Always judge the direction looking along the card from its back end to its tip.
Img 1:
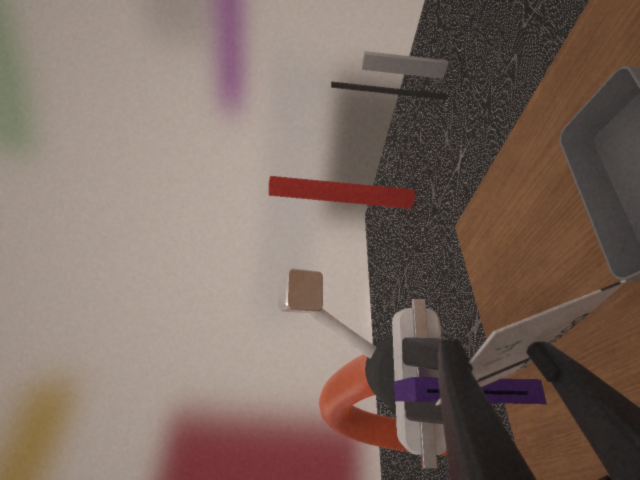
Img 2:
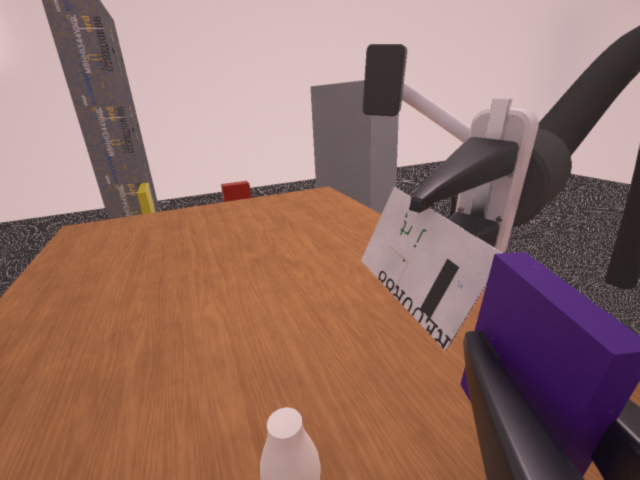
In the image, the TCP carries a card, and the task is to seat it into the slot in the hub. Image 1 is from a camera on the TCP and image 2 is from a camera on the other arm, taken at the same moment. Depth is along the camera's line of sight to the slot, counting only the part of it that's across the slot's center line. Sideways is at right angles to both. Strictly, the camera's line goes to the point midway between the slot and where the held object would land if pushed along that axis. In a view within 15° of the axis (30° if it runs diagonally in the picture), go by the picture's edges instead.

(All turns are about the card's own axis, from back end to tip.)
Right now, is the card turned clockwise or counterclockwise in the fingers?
counterclockwise

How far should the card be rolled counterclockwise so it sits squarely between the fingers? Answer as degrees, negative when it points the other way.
-20
